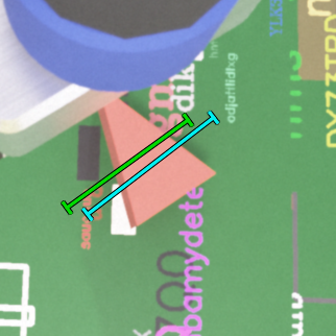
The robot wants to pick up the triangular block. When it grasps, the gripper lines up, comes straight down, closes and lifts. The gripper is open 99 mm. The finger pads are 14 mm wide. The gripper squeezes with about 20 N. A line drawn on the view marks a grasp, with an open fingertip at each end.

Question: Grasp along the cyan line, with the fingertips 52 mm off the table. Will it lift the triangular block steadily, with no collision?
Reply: No
